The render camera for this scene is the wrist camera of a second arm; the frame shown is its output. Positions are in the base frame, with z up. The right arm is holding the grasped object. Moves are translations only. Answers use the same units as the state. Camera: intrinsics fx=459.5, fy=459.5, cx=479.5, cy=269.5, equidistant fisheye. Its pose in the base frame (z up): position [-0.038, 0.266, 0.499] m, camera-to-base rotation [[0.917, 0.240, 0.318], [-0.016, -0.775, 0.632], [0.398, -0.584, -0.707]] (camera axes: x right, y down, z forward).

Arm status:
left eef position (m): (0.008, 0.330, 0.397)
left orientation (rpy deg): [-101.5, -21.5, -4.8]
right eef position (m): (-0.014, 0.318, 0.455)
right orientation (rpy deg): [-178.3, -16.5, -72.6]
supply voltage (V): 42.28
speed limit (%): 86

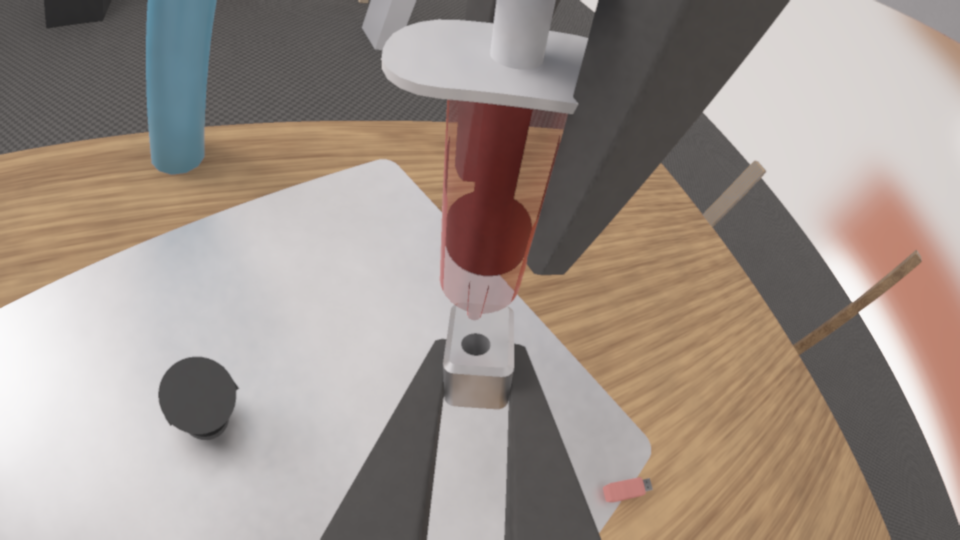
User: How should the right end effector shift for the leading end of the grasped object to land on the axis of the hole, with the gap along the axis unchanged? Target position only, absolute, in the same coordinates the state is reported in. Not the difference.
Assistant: (-0.013, 0.316, 0.455)
